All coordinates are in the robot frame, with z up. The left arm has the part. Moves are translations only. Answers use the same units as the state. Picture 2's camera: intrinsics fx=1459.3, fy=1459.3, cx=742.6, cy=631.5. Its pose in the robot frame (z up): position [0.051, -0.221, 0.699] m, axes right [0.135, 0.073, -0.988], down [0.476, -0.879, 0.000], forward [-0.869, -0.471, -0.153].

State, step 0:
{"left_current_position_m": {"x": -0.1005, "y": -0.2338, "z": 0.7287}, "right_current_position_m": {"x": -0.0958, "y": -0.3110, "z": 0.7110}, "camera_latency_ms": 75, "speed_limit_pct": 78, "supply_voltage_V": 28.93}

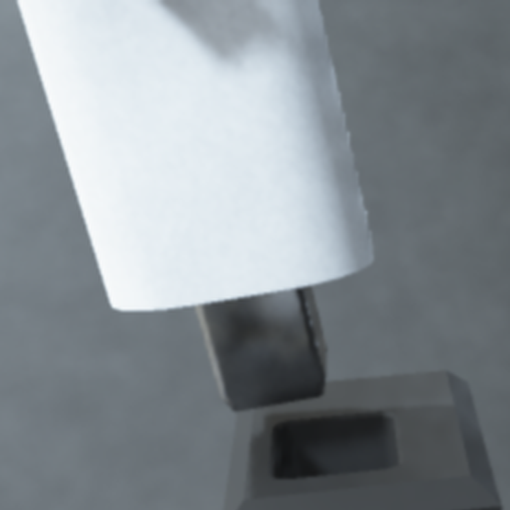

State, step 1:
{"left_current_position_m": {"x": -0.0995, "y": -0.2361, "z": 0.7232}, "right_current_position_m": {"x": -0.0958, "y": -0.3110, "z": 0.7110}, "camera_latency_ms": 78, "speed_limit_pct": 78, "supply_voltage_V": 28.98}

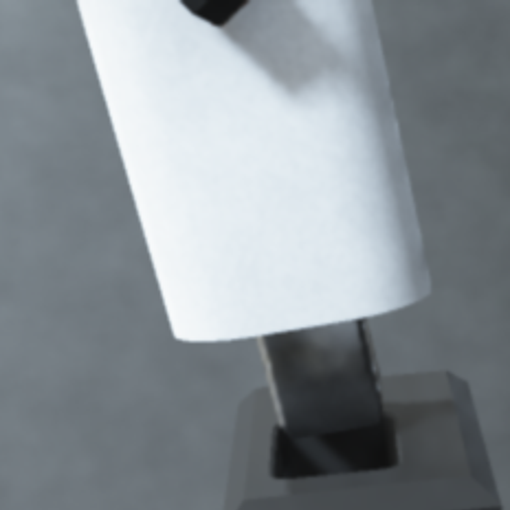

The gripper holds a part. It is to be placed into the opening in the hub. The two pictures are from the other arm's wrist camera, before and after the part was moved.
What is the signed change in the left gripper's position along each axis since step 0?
{"x": 0.0010, "y": -0.0023, "z": -0.0055}
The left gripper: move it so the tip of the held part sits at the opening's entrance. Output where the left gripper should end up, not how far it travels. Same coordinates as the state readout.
{"x": -0.0936, "y": -0.2370, "z": 0.7226}
